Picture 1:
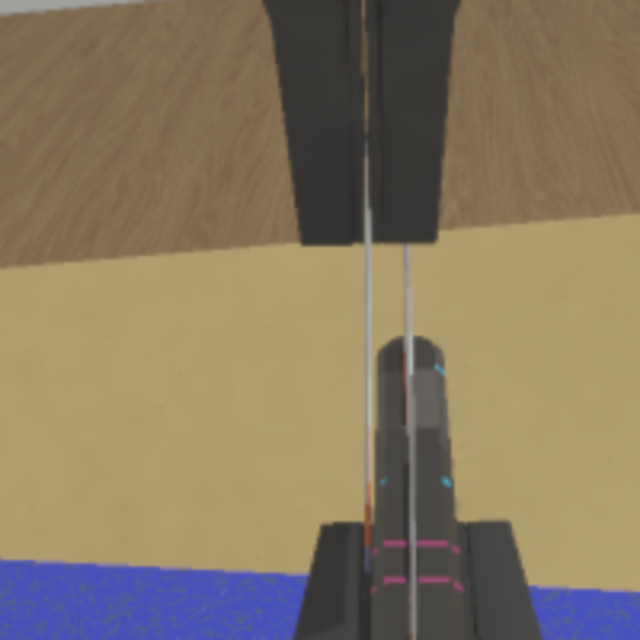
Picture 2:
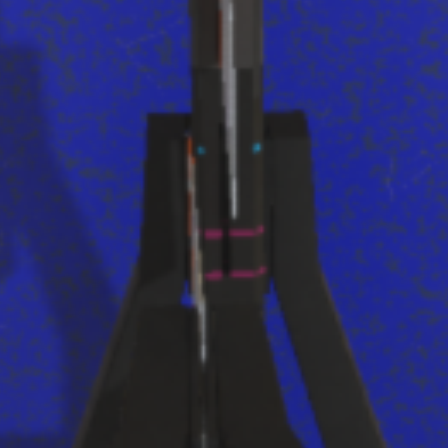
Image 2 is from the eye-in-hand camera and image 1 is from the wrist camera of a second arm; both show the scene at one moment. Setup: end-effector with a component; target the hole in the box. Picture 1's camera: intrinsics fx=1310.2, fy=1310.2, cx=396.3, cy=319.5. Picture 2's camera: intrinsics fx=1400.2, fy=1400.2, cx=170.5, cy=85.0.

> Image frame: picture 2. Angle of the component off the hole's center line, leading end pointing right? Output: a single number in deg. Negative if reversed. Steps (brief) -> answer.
Leading end at [190, 205]
50 mm back along its center line: [203, 380]
If it were straight, that would be at [194, 392]
The difference has a component of 9.7 px right
At about 7.82 px/mm, that's 9.7 / 7.82 = 1.2 mm
Its rear end leans asin(1.2 / 50) = 1° that way, so its leading end points left
Final answer: -1

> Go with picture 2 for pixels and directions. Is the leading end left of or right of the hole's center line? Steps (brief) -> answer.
Leading end at [190, 205], hole at [225, 202]
Gap along the axis ≈ 0.7 mm
Pushed straight in, it lands at [190, 203]
Its miss has a component of 34.3 px left
Scale that way ≈ 6.21 px/mm
Offset = 34.3 / 6.21 = 5.5 mm
Final answer: left

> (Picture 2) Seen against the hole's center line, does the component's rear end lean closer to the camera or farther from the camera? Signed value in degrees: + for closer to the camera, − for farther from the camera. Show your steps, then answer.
Leading end at [190, 205]
50 mm back along its center line: [203, 380]
If it were straight, that would be at [194, 392]
The difference has a component of 11.9 px closer to the camera
At about 6.49 px/mm, that's 11.9 / 6.49 = 1.8 mm
Its rear end leans asin(1.8 / 50) = 2° that way, so its leading end points farther from the camera
Final answer: +2

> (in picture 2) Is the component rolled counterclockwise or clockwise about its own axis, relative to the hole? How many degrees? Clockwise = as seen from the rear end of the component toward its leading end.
0°
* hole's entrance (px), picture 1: [410, 517]
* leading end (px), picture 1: [368, 514]
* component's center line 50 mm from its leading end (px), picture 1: [368, 151]
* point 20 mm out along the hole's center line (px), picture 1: [408, 386]
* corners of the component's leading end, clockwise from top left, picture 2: [187, 132], [190, 132], [194, 275], [191, 275]
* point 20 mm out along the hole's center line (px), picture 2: [229, 267]
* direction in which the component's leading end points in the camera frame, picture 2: [-0.02, -0.37, 0.93]
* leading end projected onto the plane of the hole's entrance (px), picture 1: [368, 518]
